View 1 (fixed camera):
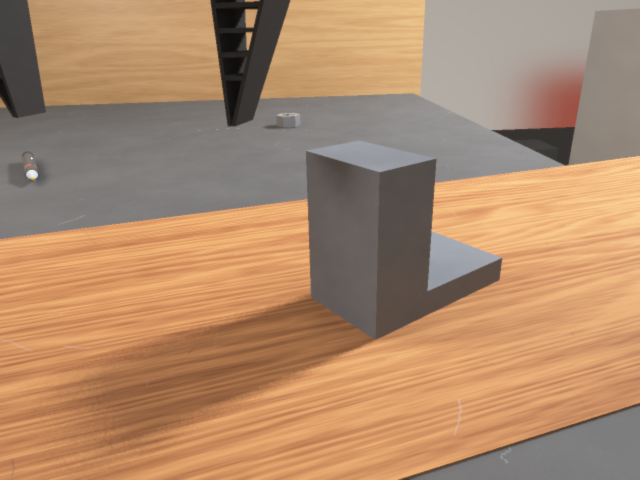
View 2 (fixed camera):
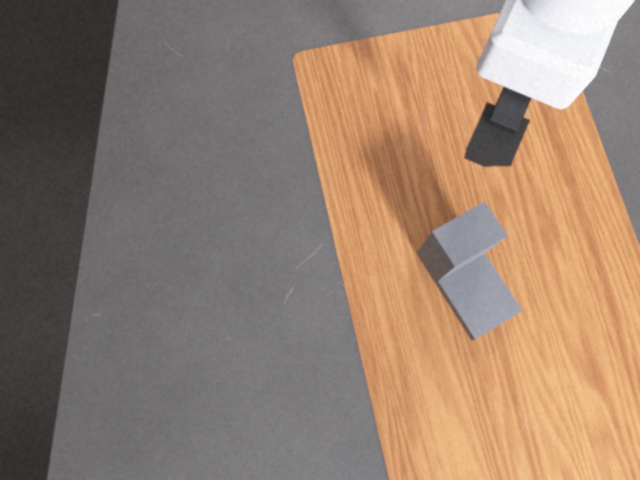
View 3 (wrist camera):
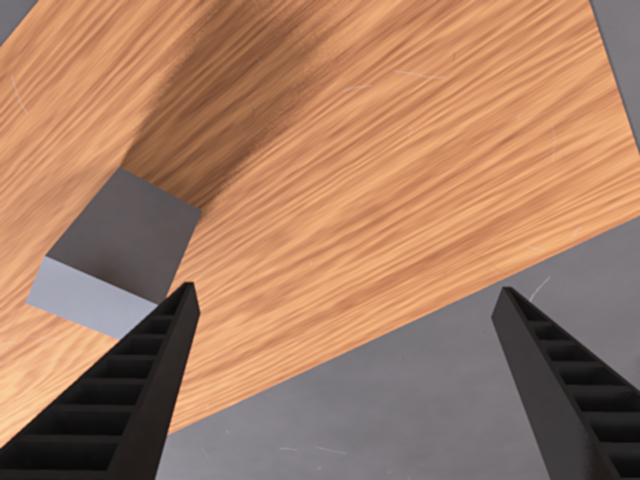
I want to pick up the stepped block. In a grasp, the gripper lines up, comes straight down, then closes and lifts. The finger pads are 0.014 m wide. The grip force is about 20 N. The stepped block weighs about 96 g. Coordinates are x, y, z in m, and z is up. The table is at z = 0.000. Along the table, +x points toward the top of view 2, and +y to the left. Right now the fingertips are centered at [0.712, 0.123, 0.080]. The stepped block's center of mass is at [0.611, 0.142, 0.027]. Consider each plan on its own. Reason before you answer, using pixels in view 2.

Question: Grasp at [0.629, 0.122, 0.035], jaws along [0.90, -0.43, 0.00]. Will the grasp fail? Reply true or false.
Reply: Open fingertips: [466, 291] and [515, 175]
Their height above the table: 0.035 m
Way in: clear.
The fingers overlap it by 0.031 m from their tips.
They meet a corner or a slope.
That's too steep for friction to hold.
Answer: true

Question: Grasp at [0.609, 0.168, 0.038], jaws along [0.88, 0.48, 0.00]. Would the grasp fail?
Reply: Open fingertips: [396, 200] and [468, 316]
Their height above the table: 0.038 m
Way in: clear.
The fingers overlap it by 0.029 m from their tips.
Width at the pads: 0.027 m
Once gripped, the pads press on it head-on.
Weight: about 96 g
Center of mass: [463, 257], 0.023 m horizontally from the middle of where it's gripped
The pads can hold that.
Answer: No.

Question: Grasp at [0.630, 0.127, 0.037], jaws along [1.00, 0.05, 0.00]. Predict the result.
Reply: Open fingertips: [478, 167] and [494, 296]
Their height above the table: 0.037 m
Way in: clear.
The fingers overlap it by 0.030 m from their tips.
They meet a corner or a slope.
That's too steep for friction to hold.
Answer: It slips out as the fingers close.

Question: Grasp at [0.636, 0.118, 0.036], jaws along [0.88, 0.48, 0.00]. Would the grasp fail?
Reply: Open fingertips: [462, 167] and [535, 279]
Their height above the table: 0.036 m
Way in: clear.
Between the pads: nothing. They close 0.005 m to the side of it.
Answer: Yes
